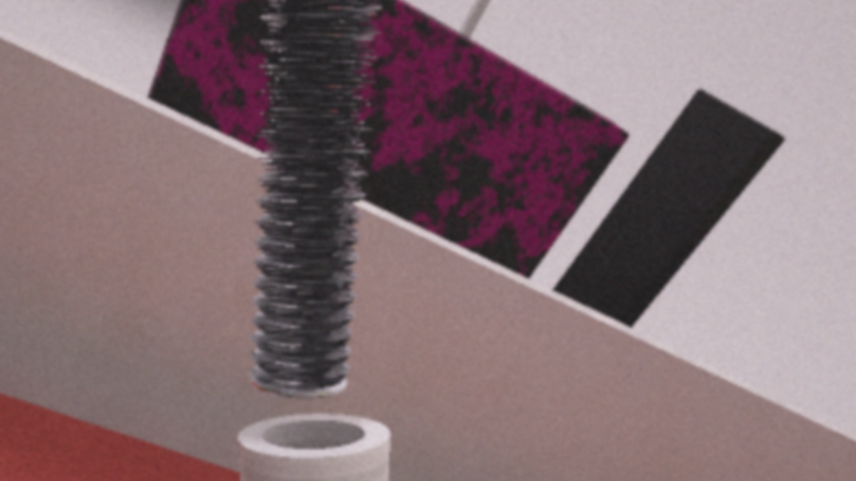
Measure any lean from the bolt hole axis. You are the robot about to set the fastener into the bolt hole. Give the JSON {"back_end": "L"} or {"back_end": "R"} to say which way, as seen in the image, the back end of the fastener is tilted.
{"back_end": "R"}

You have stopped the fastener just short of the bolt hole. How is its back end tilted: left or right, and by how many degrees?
Right, 4.6°

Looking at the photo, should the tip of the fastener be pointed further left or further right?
It should be pointed further right.

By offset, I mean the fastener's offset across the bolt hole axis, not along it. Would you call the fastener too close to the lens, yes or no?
No

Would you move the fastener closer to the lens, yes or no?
Yes

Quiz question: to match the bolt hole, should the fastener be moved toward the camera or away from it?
Toward it

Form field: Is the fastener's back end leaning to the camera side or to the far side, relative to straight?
The back end leans 3.8° to the camera side.

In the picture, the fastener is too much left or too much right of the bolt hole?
Too much left

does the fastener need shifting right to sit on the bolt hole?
yes
